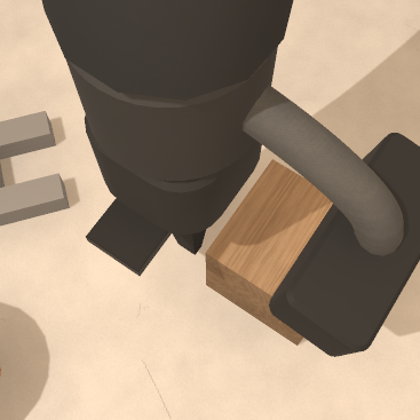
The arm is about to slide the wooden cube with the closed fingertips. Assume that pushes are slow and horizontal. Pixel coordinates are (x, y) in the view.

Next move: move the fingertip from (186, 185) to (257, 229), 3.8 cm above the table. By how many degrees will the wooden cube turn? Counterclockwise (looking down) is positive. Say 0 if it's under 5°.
0

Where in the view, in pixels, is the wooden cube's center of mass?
(285, 255)

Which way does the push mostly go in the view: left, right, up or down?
right
